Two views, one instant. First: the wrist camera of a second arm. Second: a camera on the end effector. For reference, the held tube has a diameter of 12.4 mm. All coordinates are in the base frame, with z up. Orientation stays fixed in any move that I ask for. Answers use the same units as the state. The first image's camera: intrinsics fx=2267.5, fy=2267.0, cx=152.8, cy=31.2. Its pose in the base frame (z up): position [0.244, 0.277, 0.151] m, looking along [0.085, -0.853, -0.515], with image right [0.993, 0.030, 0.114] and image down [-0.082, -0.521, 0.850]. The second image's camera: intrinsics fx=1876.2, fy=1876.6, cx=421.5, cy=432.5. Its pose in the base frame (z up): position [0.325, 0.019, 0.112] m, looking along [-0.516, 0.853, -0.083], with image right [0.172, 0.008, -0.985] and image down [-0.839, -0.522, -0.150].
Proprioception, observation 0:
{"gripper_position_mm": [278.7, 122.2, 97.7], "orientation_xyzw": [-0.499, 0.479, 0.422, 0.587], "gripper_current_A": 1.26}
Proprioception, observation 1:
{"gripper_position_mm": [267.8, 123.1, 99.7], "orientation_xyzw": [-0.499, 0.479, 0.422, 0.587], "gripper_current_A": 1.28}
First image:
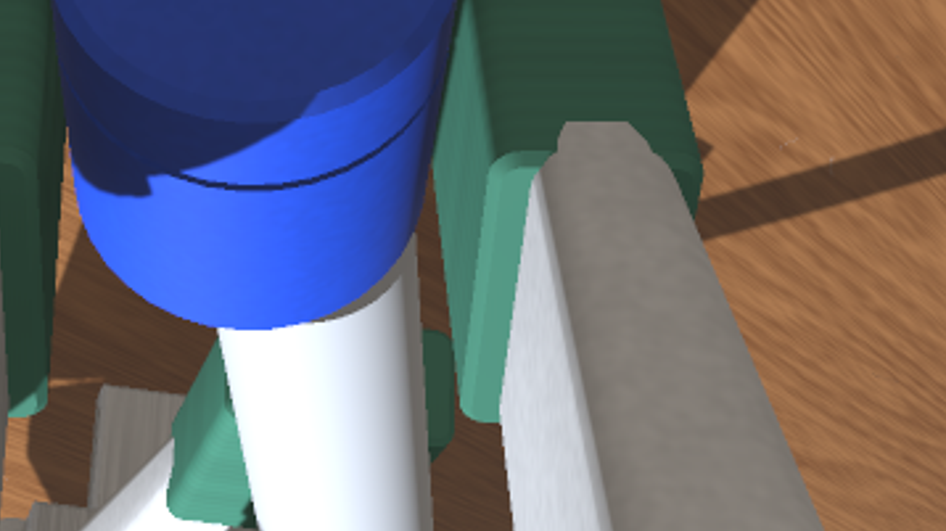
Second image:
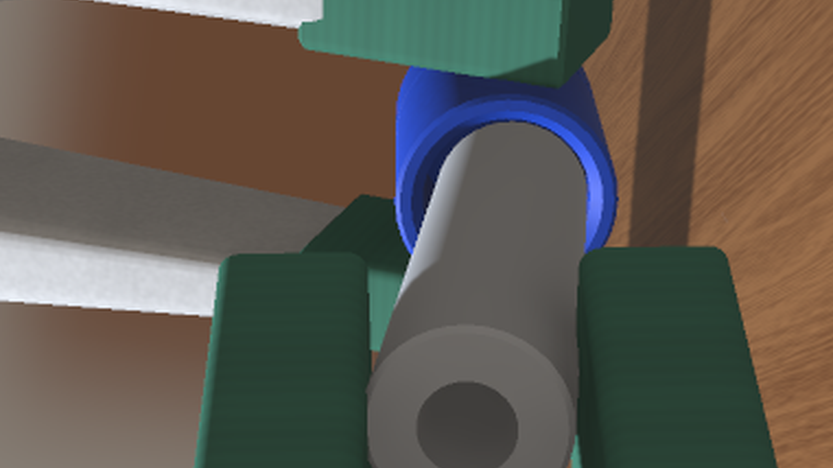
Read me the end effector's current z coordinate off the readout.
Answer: 99.7 mm
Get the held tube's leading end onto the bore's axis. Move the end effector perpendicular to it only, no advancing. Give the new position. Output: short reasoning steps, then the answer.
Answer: Now at [267.8, 123.1, 99.7]
Move by [-3.3, -0.2, -0.6]
x: 267.8 - 3.3 = 264.5
y: 123.1 - 0.2 = 122.9
z: 99.7 - 0.6 = 99.1
Answer: [264.5, 122.9, 99.1]
